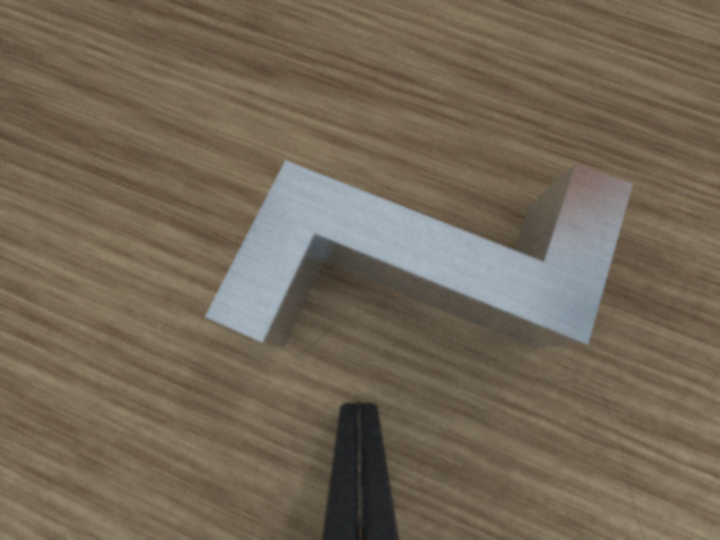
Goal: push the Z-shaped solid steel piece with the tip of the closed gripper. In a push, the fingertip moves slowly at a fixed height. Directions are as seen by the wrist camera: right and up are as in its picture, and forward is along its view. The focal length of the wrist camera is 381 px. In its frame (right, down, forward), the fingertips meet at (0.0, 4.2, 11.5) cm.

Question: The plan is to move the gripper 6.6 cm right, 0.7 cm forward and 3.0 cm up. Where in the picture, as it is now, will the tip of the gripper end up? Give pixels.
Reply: (564, 305)

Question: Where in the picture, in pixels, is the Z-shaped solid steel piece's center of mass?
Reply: (419, 261)

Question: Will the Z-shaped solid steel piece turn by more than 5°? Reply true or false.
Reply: true
